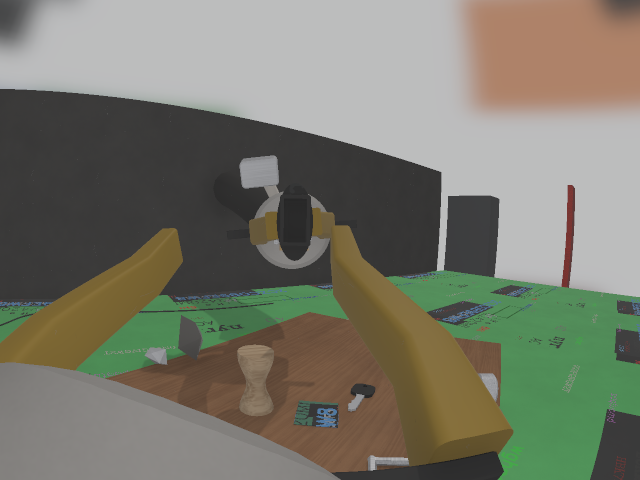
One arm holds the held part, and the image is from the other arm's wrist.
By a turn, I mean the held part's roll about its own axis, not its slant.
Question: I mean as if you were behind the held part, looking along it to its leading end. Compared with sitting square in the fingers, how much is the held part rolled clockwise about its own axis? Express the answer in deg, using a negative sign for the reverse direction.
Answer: -6
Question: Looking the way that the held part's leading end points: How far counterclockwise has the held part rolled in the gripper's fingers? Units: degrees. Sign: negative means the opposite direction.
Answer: 6
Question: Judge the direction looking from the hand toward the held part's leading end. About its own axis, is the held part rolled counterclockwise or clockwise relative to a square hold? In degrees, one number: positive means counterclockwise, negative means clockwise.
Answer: 6
